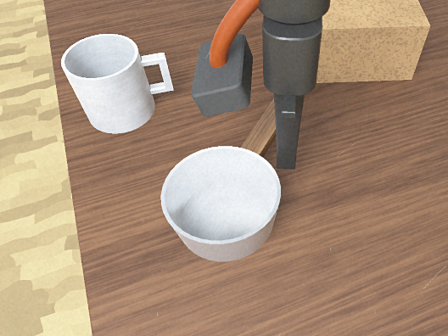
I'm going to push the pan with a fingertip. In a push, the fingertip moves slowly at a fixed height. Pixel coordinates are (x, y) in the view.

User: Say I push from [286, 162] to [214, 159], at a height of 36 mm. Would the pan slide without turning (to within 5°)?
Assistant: No

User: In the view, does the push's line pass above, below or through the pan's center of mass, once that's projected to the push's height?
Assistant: Above it

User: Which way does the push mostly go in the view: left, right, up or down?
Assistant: left
